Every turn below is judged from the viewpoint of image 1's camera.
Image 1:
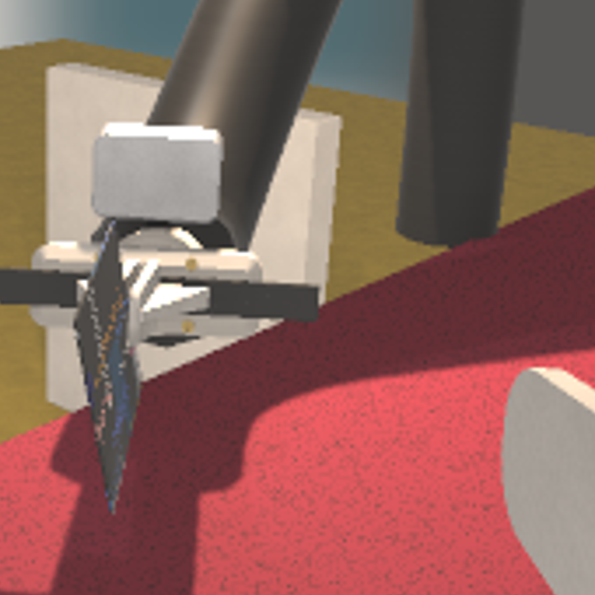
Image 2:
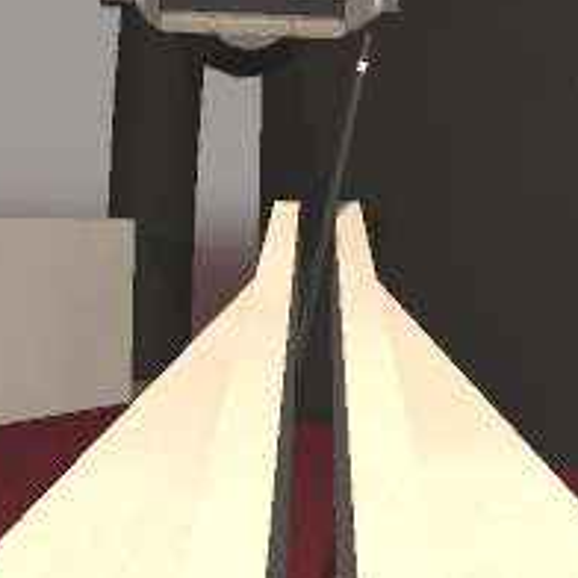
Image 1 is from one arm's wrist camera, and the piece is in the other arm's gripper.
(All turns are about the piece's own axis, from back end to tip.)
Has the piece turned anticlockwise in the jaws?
Yes

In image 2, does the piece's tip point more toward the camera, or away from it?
Away
